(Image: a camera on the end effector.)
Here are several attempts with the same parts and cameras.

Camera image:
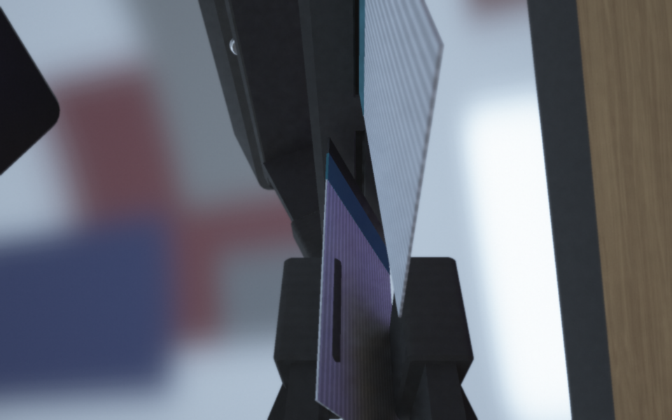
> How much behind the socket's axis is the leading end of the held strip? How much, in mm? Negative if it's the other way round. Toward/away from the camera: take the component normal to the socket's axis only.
-2
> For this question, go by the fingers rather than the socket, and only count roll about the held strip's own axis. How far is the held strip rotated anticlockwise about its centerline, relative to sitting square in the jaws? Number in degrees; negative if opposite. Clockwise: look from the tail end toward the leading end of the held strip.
+22
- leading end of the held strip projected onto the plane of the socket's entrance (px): (359,185)

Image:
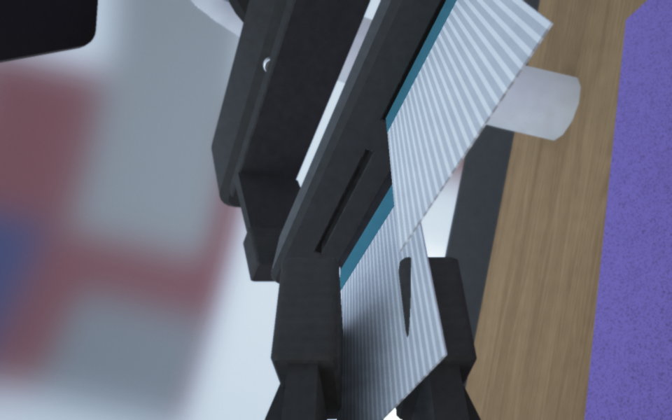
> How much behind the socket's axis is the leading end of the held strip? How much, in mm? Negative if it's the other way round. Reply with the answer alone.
-7
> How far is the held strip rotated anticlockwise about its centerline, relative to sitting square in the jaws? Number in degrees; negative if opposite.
-25
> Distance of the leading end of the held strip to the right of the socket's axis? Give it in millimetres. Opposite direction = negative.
+6
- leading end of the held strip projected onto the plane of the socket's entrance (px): (370,182)
